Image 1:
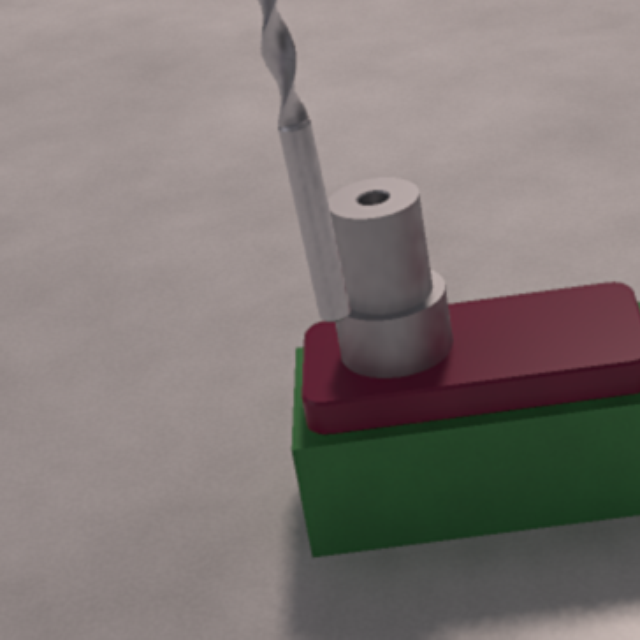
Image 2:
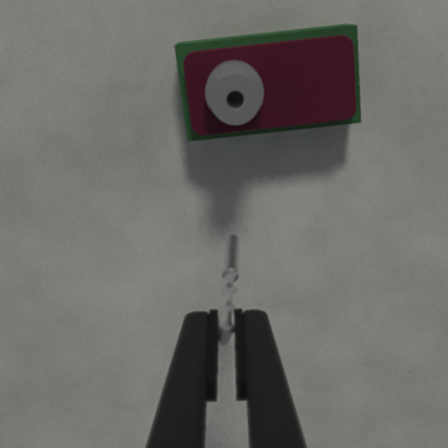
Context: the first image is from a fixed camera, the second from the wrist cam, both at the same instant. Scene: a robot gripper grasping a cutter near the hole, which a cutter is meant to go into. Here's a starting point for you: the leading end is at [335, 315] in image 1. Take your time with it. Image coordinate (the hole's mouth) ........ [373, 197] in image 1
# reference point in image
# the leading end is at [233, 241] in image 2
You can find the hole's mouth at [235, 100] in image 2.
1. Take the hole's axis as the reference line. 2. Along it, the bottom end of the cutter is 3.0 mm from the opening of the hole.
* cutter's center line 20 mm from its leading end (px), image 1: [307, 185]
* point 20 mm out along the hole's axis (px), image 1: [354, 82]
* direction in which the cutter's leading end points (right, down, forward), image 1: [0.18, 0.89, 0.43]
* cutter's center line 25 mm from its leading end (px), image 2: [230, 270]
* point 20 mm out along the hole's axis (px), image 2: [236, 109]
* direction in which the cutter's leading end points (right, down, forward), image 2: [0.01, -0.35, 0.94]
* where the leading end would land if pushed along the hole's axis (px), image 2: [232, 237]
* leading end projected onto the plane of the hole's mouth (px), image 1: [338, 334]
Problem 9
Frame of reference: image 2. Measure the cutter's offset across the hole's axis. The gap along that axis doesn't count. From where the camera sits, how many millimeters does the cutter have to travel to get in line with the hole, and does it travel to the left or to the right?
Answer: 1 mm, to the right
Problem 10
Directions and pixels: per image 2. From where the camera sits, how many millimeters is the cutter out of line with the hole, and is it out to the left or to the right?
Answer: 1 mm, to the left
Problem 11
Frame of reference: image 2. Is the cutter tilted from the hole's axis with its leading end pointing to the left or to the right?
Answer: right
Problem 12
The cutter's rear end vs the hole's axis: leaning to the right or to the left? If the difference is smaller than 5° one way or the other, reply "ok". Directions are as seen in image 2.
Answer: ok
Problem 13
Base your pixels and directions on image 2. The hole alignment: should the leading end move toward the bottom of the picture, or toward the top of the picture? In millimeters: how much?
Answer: 43 mm up
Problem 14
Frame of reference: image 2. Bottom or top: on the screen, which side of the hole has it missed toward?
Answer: bottom
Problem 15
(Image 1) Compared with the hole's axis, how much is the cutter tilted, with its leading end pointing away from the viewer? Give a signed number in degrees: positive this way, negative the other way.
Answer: -0.4
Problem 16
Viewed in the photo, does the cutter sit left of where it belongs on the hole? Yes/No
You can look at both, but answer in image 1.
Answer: Yes
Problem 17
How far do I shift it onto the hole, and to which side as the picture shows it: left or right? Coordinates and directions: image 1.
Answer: 8 mm to the right
